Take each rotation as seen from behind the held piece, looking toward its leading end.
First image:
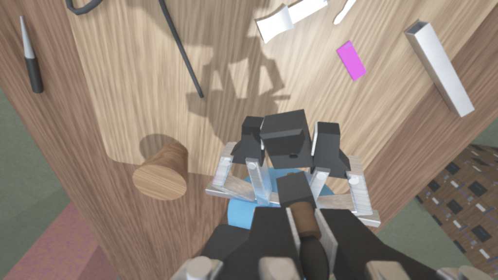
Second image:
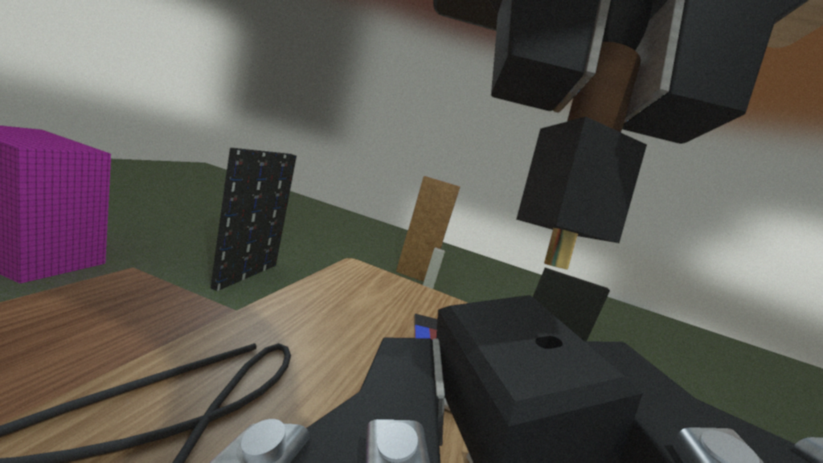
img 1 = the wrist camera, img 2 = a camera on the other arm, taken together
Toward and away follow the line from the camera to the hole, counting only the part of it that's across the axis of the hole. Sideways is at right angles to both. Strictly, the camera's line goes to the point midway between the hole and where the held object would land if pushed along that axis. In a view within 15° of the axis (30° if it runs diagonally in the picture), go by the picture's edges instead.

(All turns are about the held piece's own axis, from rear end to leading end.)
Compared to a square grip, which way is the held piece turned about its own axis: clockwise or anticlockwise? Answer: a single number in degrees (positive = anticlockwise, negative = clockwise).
+22
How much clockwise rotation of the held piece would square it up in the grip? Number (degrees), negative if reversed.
+22
